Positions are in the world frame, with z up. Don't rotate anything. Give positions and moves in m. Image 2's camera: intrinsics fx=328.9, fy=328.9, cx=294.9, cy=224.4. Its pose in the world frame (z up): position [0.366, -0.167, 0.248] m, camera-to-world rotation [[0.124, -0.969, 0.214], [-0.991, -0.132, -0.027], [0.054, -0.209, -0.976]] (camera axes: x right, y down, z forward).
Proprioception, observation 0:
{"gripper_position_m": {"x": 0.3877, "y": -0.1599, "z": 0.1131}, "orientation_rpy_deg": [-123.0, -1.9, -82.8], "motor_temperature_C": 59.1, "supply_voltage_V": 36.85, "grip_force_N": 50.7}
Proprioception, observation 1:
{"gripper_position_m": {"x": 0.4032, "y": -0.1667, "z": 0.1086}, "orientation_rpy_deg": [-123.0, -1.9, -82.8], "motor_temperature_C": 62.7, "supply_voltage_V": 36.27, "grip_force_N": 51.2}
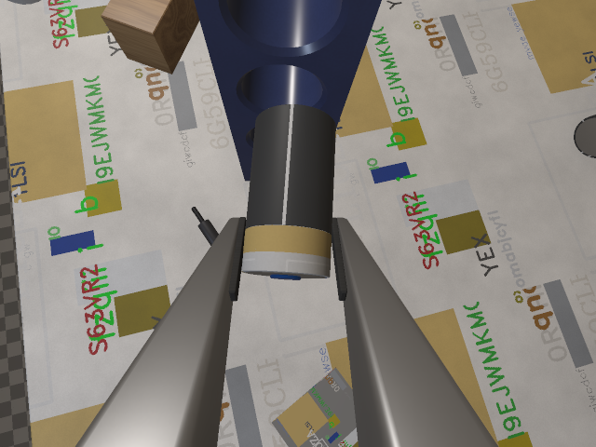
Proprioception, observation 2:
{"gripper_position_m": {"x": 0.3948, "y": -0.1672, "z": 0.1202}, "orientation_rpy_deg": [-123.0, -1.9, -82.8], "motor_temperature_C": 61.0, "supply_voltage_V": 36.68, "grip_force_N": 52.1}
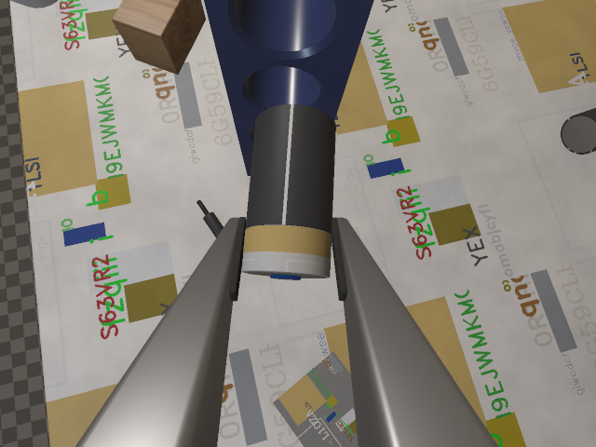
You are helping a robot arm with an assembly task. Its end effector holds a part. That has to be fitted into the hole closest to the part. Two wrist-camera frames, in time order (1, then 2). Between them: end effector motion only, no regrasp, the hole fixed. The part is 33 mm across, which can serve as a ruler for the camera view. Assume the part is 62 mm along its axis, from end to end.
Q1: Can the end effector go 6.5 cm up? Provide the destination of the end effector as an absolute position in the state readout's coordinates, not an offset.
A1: {"x": 0.3948, "y": -0.1672, "z": 0.1852}
